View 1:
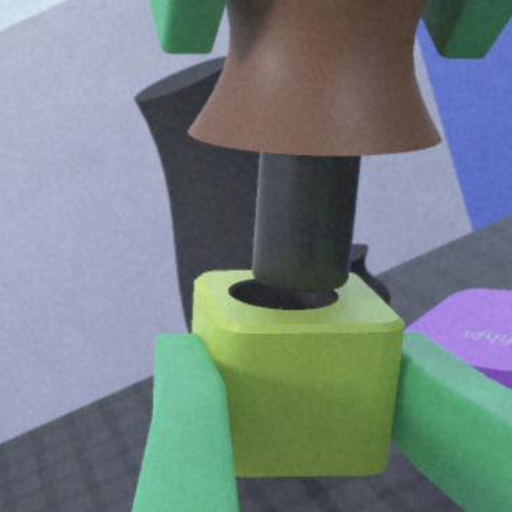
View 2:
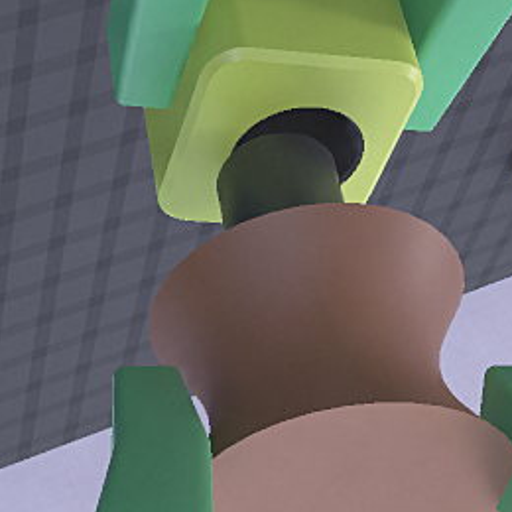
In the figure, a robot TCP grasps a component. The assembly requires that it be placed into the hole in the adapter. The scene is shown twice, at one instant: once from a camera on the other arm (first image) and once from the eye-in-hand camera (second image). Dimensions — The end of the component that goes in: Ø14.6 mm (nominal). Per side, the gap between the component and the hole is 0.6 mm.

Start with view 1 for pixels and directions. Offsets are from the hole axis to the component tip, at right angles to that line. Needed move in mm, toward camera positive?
1.8 mm
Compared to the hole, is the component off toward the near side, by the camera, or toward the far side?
Toward the far side, 1.8 mm.
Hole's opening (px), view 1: (282, 293)
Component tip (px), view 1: (299, 278)
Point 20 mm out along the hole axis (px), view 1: (293, 162)
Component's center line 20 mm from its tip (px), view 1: (310, 148)
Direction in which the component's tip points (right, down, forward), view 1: [0.01, 0.93, 0.37]
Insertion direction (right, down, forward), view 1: [0.01, 0.93, 0.37]
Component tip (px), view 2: (274, 173)
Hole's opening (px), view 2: (296, 157)
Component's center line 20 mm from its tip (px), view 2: (301, 298)
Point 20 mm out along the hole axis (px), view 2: (324, 280)
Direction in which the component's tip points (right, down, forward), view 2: [-0.05, -0.82, 0.57]
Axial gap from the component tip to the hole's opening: 0.19 cm
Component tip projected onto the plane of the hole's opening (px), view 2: (272, 162)
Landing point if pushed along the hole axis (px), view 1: (298, 290)
